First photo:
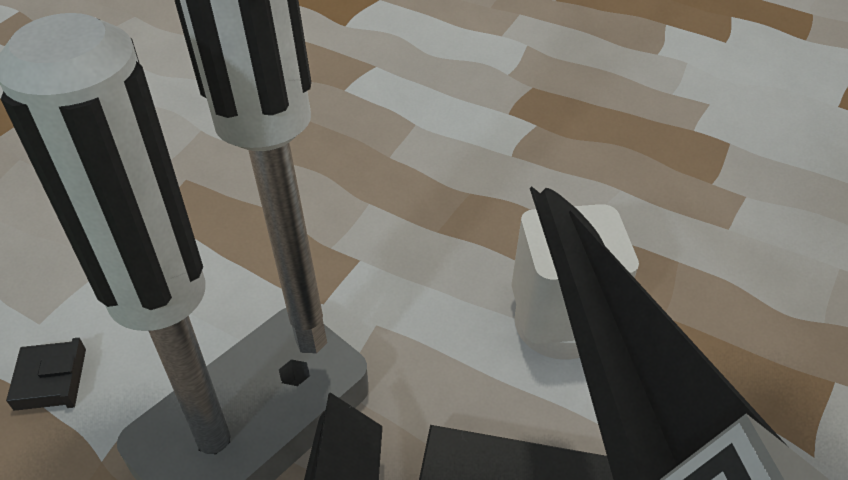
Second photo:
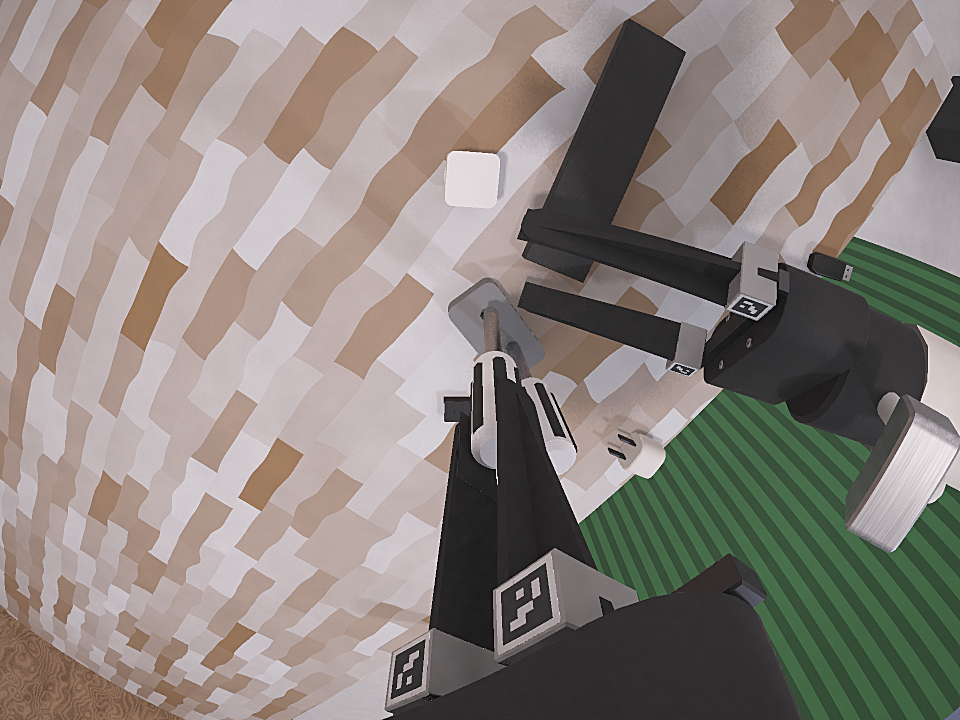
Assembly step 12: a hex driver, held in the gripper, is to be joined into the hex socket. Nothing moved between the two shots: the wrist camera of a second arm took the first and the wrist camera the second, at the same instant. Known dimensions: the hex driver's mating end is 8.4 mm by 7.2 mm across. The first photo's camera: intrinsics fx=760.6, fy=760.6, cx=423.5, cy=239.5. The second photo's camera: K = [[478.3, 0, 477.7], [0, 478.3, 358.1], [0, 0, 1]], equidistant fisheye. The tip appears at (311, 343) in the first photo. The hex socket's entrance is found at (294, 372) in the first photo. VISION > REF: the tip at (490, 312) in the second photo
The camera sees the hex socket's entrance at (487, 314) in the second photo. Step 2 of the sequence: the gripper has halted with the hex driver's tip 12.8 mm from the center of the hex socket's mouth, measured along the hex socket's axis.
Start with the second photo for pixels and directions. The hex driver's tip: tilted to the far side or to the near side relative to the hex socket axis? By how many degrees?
near side, 1 deg
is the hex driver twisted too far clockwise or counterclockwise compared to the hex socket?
counterclockwise
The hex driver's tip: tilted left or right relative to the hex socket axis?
right
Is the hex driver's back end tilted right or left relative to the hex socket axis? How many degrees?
left, 5 deg
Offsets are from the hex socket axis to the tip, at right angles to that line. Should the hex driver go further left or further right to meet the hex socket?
left
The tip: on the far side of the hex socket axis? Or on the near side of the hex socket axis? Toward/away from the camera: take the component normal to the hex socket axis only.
near side
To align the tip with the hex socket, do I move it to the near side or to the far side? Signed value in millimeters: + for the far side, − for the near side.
5
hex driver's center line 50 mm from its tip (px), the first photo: (279, 192)
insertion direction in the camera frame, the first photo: [-0.01, 0.68, 0.73]
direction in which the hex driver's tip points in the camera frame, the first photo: [0.04, 0.73, 0.68]
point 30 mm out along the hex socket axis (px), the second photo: (493, 333)
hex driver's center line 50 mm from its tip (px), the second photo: (493, 351)
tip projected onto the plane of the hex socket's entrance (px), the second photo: (488, 305)
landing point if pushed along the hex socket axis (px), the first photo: (316, 370)
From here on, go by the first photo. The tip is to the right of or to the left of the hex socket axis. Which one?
right
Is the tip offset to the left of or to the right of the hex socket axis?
right
